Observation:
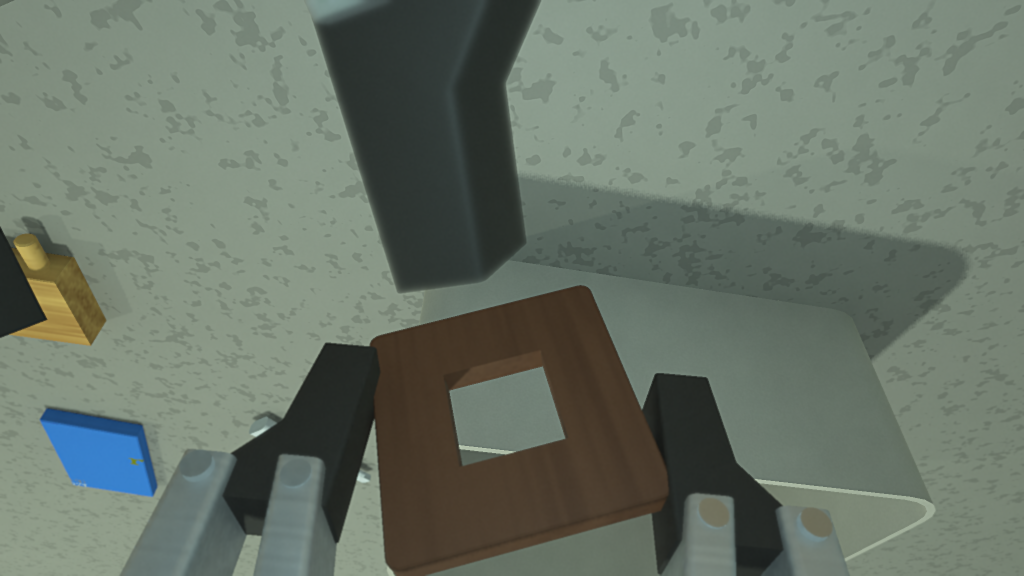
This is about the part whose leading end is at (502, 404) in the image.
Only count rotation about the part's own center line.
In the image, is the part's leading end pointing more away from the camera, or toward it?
toward
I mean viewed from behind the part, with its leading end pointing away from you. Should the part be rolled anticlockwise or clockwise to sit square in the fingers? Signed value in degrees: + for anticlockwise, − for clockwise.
+17
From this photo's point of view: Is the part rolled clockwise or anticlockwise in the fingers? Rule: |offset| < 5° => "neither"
anticlockwise
